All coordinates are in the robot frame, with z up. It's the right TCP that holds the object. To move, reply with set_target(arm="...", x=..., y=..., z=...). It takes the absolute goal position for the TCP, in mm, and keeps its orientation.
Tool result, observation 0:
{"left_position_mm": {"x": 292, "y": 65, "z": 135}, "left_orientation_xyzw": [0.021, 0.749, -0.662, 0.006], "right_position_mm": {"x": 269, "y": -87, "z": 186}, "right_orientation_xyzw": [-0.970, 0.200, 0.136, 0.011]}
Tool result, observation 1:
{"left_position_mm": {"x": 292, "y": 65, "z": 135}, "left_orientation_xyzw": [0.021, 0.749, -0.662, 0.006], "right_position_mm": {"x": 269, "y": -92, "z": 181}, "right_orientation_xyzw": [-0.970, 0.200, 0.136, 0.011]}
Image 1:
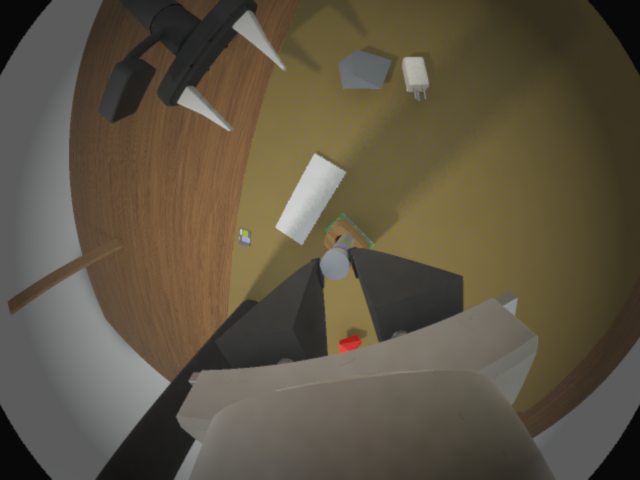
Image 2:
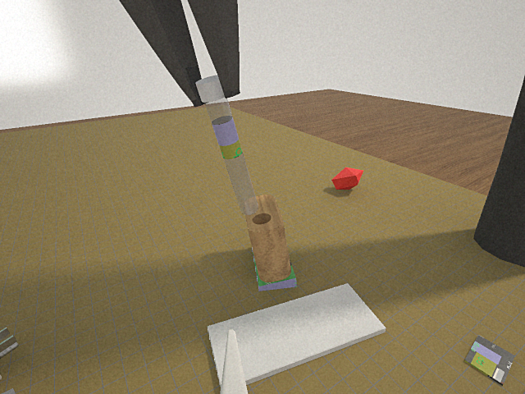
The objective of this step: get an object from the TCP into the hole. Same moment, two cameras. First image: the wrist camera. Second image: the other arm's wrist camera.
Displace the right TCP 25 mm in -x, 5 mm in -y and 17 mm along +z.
set_target(arm="right", x=244, y=-97, z=198)
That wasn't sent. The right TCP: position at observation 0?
{"x": 269, "y": -87, "z": 186}
